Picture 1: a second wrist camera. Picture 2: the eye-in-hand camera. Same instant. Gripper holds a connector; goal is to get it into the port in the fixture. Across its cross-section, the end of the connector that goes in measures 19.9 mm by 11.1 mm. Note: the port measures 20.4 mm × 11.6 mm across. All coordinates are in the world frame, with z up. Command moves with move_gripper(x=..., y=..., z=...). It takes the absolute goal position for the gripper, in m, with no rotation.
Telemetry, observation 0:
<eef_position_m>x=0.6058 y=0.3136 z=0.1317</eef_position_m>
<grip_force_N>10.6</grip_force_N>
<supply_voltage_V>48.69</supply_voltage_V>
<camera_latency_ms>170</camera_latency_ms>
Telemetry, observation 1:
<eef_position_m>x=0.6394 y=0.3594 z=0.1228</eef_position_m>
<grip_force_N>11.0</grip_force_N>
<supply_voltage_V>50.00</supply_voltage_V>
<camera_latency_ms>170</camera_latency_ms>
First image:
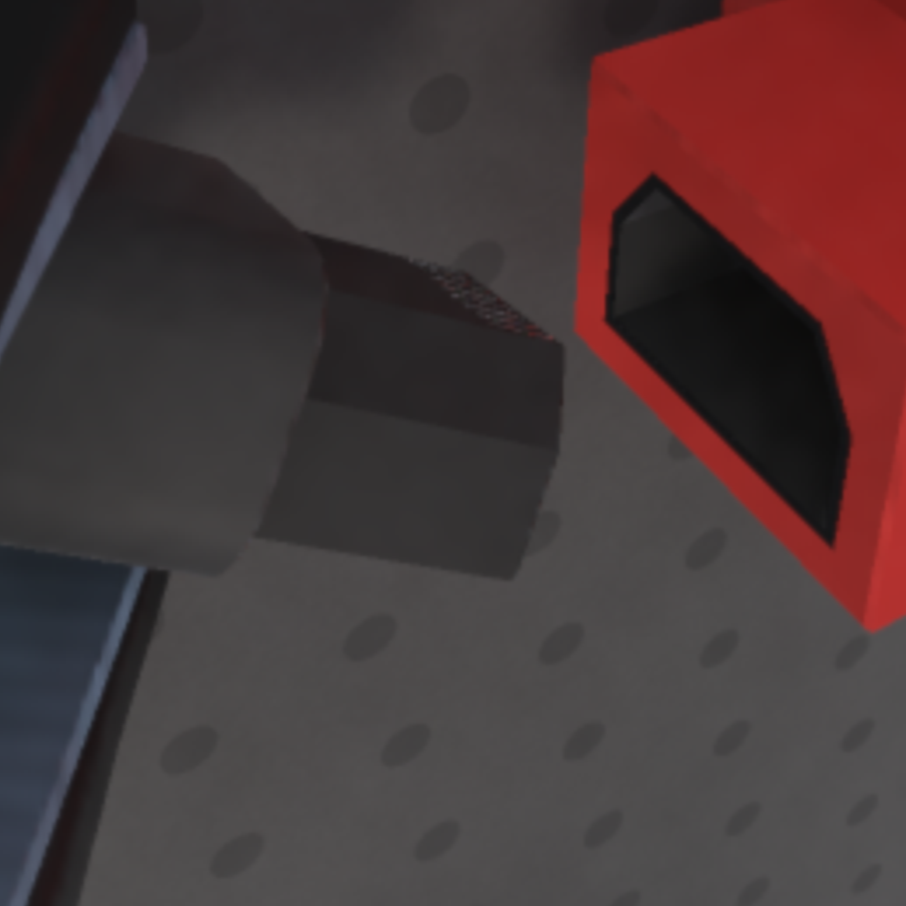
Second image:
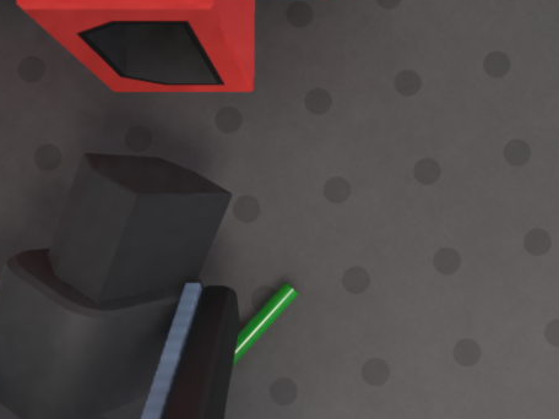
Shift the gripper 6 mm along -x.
move_gripper(x=0.6334, y=0.3594, z=0.1228)
